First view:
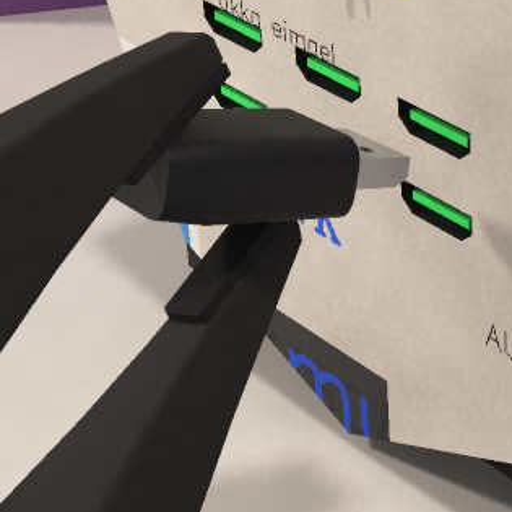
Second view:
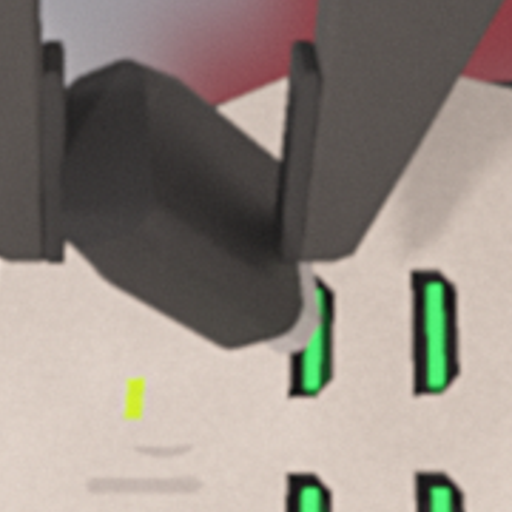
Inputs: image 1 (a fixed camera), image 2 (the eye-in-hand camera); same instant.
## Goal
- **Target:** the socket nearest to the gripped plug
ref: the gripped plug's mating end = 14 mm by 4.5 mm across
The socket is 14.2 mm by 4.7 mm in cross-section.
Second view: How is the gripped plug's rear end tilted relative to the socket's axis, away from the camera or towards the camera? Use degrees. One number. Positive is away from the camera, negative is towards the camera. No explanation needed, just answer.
0
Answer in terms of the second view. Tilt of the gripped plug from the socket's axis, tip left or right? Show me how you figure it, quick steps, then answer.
Tip at (295, 283)
30 mm back along its center line: (129, 169)
If it were straight, that would be at (235, 117)
The difference has a component of 117.6 px left
At about 12.07 px/mm, that's 117.6 / 12.07 = 9.7 mm
Its rear end leans asin(9.7 / 30) = 19° that way, so its tip points right
Final answer: right
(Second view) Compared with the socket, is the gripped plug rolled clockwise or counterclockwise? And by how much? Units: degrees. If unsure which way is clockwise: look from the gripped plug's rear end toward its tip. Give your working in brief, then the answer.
Across its tip, its midline runs from (274, 289) to (315, 277)
Matched to the socket, that would run from (274, 287) to (315, 279)
So it's rolled about 6° counterclockwise
Final answer: counterclockwise, 6°
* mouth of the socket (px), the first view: (433, 130)
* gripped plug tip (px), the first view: (376, 159)
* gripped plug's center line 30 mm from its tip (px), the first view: (162, 166)
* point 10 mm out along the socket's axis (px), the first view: (374, 157)
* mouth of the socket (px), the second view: (312, 334)
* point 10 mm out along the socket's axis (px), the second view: (296, 291)
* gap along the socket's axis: 10.3 mm
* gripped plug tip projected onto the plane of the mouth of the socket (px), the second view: (311, 328)
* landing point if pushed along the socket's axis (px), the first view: (437, 131)
